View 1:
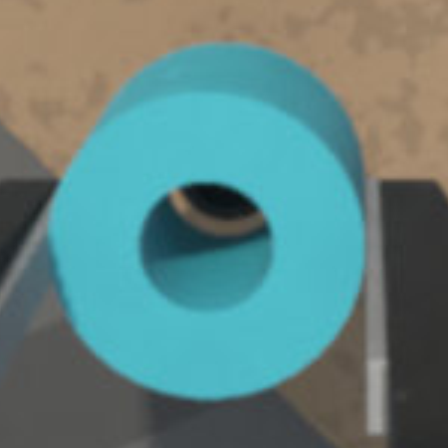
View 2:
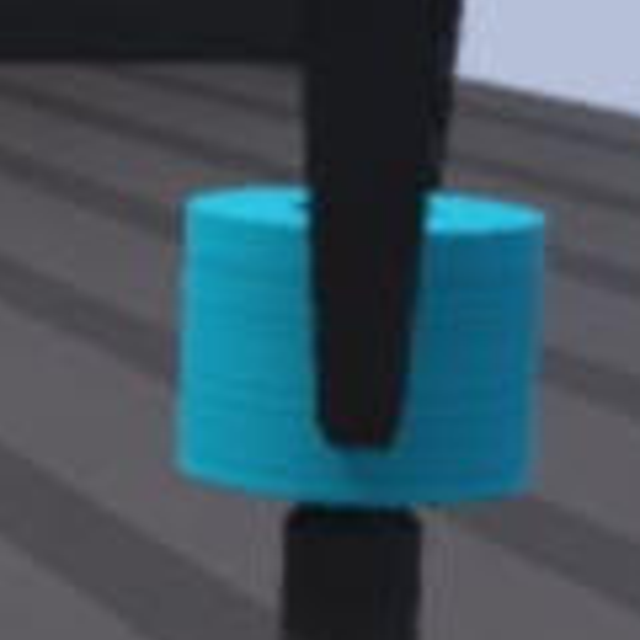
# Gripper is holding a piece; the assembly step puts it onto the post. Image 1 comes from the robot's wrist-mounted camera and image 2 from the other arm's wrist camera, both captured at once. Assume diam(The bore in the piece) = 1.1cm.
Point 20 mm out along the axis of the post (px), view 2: [366, 225]
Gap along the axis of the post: 2 mm

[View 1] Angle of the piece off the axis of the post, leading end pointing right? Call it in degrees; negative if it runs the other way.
0
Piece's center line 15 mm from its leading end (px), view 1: [211, 229]
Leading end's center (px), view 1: [226, 177]
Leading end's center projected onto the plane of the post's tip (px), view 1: [227, 172]
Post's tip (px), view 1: [226, 173]
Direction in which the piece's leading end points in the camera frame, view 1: [0.00, -0.13, 0.99]
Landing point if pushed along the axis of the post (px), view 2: [352, 497]
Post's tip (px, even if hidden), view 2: [354, 497]
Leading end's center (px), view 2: [353, 472]
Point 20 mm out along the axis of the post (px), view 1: [207, 243]
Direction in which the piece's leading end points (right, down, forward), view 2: [-0.03, 0.99, 0.13]

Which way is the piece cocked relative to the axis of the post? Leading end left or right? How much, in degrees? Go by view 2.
0°
